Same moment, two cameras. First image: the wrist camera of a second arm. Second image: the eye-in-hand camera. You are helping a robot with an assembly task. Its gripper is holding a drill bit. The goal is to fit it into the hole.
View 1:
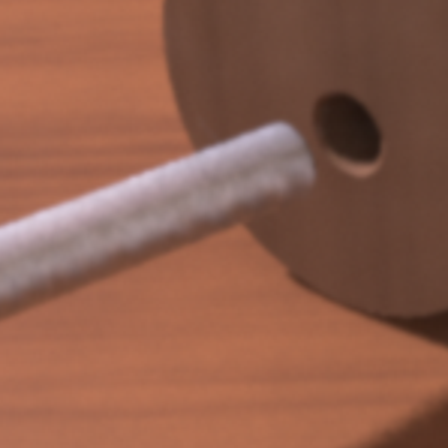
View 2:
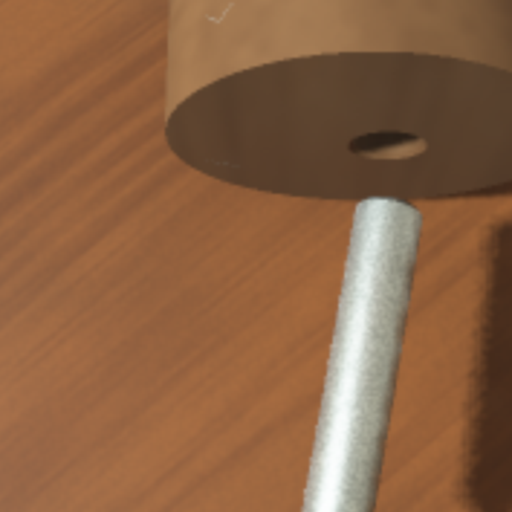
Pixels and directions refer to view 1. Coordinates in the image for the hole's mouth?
(347, 133)

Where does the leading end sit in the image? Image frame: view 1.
(295, 159)

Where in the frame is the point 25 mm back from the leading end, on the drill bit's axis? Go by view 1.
(60, 251)

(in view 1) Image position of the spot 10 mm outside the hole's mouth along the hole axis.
(274, 179)

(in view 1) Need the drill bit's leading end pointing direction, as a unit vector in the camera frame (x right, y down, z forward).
[0.80, -0.34, 0.49]

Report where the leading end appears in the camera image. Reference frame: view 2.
(390, 206)

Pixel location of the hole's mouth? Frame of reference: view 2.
(387, 146)

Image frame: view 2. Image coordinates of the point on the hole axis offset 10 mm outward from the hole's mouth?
(389, 234)

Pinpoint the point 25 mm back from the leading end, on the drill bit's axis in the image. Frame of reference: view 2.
(351, 437)

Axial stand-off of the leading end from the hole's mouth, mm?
7.2 mm

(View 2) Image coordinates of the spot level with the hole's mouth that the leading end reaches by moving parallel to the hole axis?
(388, 143)

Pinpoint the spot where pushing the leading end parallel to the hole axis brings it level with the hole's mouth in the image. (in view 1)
(347, 126)

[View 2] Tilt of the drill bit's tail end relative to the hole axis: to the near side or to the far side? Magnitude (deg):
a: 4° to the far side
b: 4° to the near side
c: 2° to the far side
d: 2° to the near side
b

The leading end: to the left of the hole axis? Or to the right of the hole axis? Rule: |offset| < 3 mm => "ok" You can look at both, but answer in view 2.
ok

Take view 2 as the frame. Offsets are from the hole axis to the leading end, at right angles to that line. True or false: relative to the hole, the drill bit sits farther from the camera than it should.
False

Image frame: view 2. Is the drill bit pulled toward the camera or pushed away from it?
pulled

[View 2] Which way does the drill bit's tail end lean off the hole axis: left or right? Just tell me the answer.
Left
